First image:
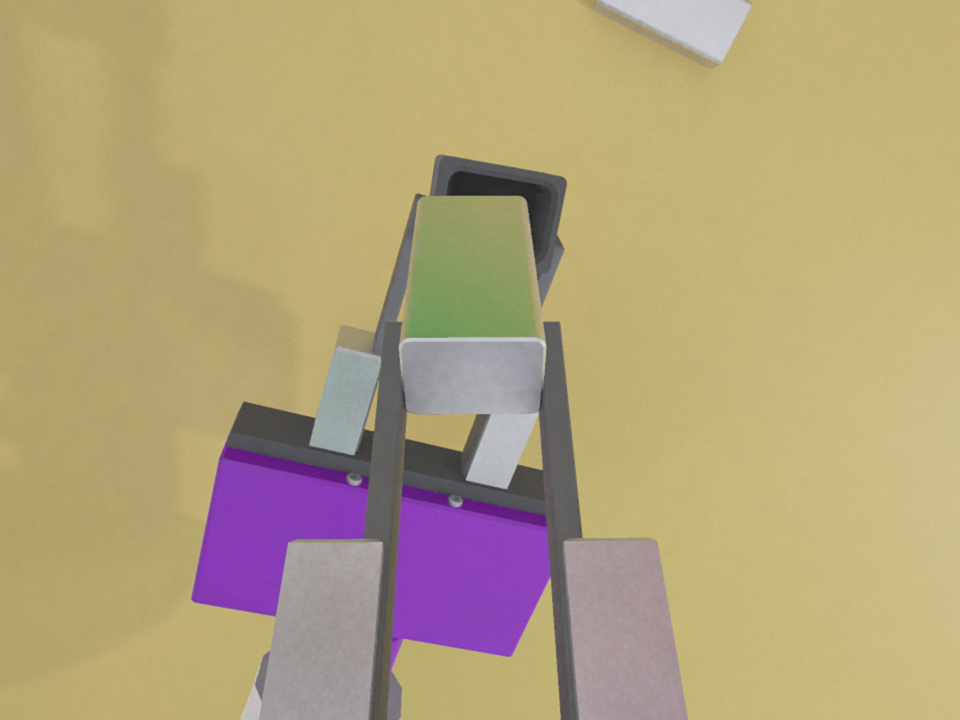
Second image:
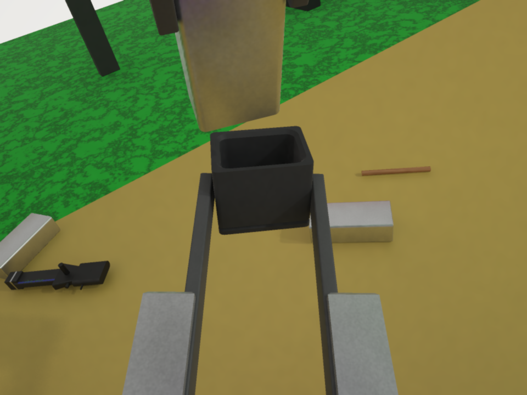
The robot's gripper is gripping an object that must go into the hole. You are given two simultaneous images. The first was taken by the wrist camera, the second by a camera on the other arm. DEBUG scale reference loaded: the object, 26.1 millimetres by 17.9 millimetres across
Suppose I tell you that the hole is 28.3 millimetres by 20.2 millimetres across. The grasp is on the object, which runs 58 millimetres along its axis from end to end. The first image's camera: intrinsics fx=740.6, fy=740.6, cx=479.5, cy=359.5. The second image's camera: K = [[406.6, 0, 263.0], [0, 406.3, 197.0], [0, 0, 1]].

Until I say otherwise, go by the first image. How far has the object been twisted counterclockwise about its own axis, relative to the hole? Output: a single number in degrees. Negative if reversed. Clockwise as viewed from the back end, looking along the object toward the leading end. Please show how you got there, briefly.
Across its leading end, its midline runs from (420, 229) to (523, 229)
Matched to the hole, that would run from (421, 220) to (522, 238)
So it's rolled about 11° counterclockwise
Answer: +11
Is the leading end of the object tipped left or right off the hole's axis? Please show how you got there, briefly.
Leading end at (472, 229)
50 mm back along its center line: (472, 353)
If it were straight, that would be at (498, 261)
The difference has a component of 23.5 px left
At about 5.38 px/mm, that's 23.5 / 5.38 = 4.4 mm
Its back end leans asin(4.4 / 50) = 5° that way, so its leading end points right
Answer: right
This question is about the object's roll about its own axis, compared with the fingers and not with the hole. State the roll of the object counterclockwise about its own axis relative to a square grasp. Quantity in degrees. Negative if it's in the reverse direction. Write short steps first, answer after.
Across its leading end, its midline runs from (420, 229) to (523, 229)
Square in the fingers, that would run from (420, 229) to (523, 229)
So it's rolled about 0°
Answer: 0
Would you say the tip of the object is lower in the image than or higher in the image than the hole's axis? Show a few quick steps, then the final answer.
Leading end at (472, 229), hole at (496, 216)
Gap along the axis ≈ 19.1 mm
Pushed straight in, it lands at (465, 221)
Its miss has a component of 4.6 px down in the image
Scale that way ≈ 3.77 px/mm
Offset = 4.6 / 3.77 = 1.2 mm
Answer: lower
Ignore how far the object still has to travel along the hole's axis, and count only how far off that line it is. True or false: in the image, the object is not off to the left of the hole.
False
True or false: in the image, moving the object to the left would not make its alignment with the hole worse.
False
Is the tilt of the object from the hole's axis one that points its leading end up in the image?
yes
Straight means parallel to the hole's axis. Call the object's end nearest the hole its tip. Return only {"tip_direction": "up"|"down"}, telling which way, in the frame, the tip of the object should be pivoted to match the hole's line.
{"tip_direction": "down"}
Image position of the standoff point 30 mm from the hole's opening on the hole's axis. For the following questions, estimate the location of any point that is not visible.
(513, 229)
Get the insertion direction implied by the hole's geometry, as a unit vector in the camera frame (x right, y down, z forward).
[-0.10, -0.28, 0.95]
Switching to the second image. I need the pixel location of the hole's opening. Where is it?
(259, 147)
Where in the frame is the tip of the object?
(233, 103)
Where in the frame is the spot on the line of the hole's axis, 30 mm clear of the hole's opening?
(256, 65)
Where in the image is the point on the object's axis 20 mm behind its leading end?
(229, 53)
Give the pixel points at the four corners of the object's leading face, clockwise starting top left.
(189, 93), (262, 75), (279, 113), (202, 132)
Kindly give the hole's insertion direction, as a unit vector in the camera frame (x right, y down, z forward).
[0.02, 0.77, 0.63]
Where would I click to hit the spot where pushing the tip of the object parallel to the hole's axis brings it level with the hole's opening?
(237, 153)
